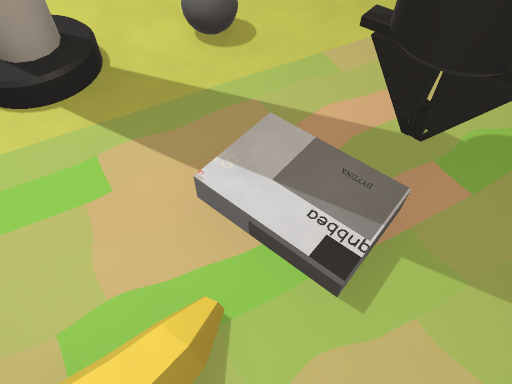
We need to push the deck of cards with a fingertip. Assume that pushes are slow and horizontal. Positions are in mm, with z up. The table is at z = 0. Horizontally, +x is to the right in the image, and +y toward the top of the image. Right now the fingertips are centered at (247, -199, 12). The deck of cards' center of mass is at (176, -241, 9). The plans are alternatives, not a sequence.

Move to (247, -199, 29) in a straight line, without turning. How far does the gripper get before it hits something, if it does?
All the way

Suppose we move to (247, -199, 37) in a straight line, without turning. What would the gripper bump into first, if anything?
Nothing

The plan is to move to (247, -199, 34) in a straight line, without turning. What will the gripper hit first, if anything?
Nothing

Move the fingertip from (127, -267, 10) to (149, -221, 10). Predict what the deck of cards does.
It slides, and turns clockwise by about 30° (seen from above).

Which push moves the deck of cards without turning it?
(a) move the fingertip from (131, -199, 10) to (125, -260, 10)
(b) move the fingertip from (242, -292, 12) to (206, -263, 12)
(b)

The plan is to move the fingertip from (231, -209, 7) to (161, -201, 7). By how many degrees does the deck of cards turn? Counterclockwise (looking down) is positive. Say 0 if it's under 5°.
17

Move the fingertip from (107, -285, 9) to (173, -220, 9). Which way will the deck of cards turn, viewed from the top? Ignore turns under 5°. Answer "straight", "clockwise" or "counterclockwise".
clockwise

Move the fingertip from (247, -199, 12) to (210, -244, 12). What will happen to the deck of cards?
It slides, and turns clockwise by about 10° (seen from above).

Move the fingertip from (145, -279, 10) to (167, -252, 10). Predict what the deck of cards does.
It slides along with almost no turn.

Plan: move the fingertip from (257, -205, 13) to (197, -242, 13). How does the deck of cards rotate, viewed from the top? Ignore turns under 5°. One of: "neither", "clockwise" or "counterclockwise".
clockwise

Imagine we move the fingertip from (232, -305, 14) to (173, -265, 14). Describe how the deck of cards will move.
It slides, and turns clockwise by about 20° (seen from above).
